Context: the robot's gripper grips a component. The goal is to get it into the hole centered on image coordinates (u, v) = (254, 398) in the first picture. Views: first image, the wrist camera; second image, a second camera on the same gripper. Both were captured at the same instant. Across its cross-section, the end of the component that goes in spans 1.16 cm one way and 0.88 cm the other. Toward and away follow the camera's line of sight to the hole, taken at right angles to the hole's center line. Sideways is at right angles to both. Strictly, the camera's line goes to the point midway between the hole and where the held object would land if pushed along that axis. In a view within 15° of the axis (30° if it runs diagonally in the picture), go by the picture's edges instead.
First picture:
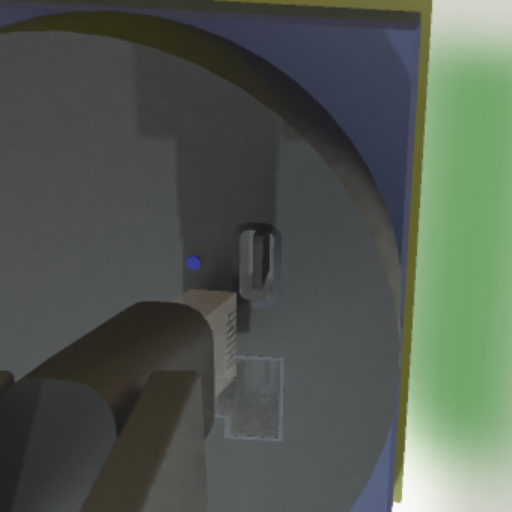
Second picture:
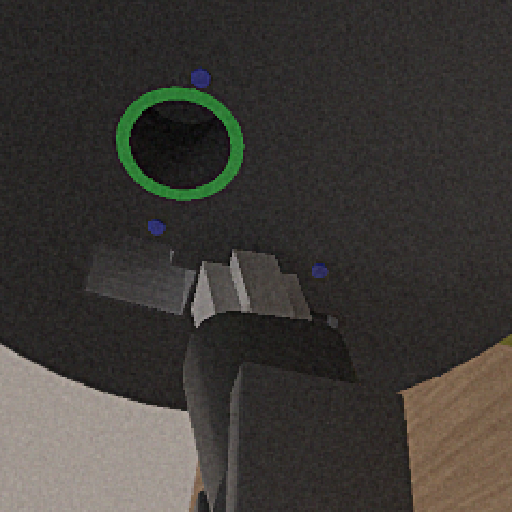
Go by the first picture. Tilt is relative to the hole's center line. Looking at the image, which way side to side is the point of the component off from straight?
Right

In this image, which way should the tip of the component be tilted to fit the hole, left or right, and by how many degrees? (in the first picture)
Left, 12 degrees

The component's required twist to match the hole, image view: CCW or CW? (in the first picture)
CW

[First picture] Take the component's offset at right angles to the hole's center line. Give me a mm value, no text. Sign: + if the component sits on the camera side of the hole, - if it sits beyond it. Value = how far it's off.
9.7

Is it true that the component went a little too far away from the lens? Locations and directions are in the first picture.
No

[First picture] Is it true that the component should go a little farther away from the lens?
Yes

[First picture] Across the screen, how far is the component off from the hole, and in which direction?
8.5 mm to the left

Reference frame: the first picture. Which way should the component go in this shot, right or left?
It should go right.

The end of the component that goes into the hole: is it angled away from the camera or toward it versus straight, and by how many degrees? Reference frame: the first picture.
Away from the camera, 4°

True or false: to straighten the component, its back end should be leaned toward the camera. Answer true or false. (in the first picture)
false

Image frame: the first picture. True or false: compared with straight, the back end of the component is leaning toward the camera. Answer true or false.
true
